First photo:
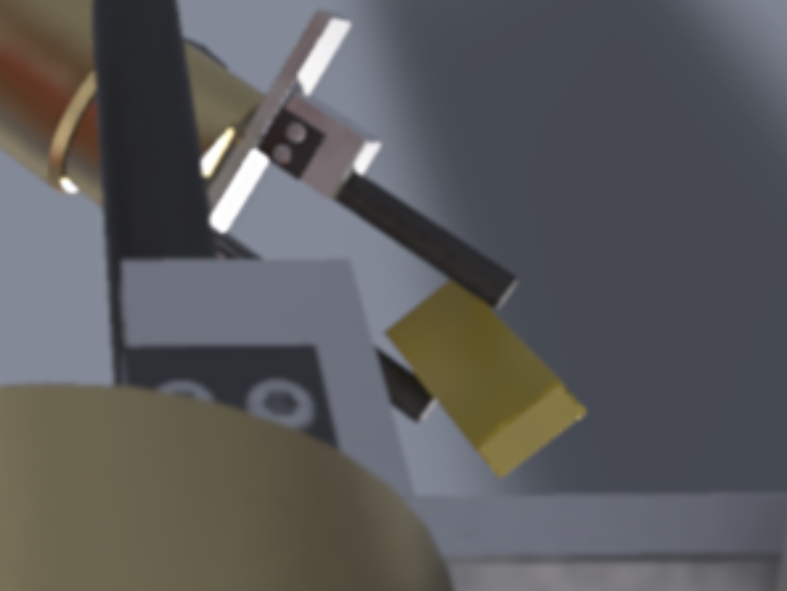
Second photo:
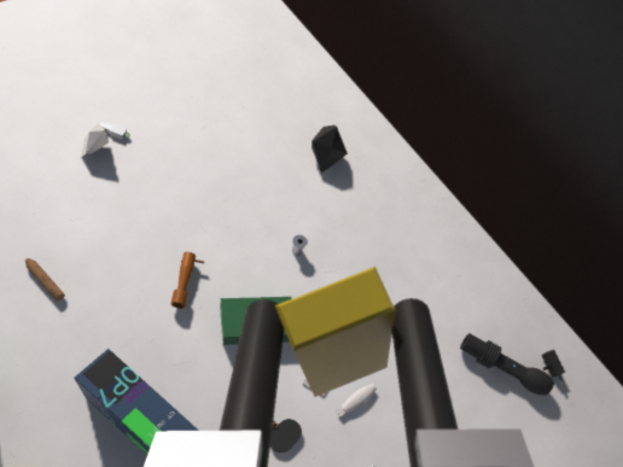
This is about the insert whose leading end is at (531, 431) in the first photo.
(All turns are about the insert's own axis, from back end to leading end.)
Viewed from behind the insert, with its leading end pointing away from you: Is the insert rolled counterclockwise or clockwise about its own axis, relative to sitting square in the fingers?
counterclockwise
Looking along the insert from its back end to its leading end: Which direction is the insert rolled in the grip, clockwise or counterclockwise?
counterclockwise
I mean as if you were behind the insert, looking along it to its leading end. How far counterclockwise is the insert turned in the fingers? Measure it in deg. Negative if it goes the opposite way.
+22
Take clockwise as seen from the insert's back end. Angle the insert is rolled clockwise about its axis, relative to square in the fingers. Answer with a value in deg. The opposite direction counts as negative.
-22
